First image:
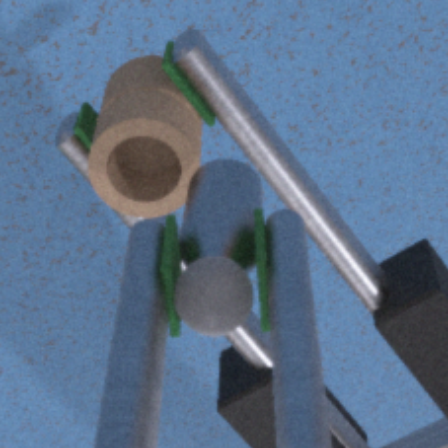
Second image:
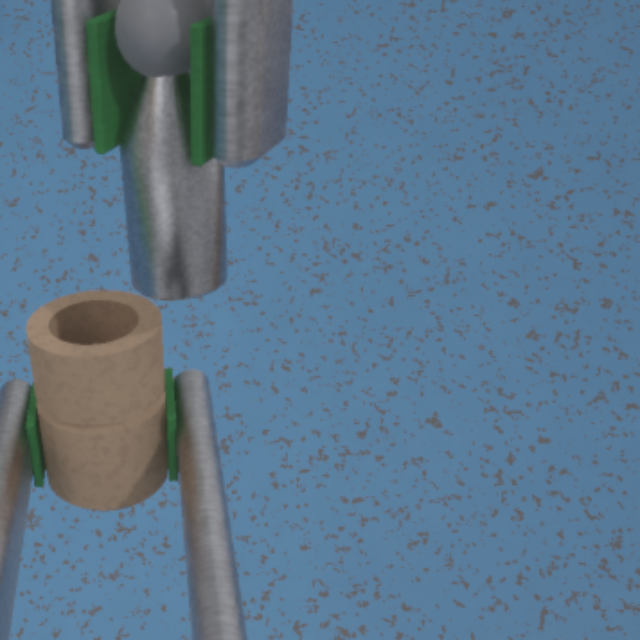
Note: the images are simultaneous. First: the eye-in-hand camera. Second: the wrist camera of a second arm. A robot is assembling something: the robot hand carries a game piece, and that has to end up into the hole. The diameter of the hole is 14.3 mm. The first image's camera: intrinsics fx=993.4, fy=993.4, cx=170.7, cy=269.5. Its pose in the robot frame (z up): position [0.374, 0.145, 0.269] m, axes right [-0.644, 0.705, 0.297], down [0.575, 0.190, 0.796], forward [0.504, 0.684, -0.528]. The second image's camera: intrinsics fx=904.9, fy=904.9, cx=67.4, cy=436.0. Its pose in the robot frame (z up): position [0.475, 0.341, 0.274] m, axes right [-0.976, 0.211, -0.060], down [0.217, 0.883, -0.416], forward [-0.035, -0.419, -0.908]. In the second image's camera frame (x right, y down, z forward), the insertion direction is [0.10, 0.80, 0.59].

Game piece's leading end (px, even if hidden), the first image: [225, 191]
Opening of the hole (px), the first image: [143, 169]
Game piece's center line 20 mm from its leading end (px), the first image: [219, 249]
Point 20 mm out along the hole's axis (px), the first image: [135, 225]
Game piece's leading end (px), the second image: [179, 281]
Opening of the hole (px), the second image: [93, 321]
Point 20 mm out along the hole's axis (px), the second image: [82, 199]
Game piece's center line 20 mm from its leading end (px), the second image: [171, 138]
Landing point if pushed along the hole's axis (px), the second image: [181, 342]
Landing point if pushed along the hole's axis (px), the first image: [226, 164]
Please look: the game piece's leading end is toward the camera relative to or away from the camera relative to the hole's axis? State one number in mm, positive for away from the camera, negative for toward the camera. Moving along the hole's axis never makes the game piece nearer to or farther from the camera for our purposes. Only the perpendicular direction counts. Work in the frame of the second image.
-8.5
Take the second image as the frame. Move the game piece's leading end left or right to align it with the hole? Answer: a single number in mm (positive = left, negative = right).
+13.1
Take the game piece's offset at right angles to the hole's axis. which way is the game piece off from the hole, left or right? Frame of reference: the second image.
right
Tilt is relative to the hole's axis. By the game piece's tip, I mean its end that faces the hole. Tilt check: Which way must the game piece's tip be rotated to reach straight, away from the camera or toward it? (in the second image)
The tip must be rotated 3° away from the camera.
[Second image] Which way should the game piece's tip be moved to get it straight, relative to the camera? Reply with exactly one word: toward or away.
away
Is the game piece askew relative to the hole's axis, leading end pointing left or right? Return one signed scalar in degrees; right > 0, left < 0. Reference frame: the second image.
+1
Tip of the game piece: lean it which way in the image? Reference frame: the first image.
Left
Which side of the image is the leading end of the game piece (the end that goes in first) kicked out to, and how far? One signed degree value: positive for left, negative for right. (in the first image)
-3°
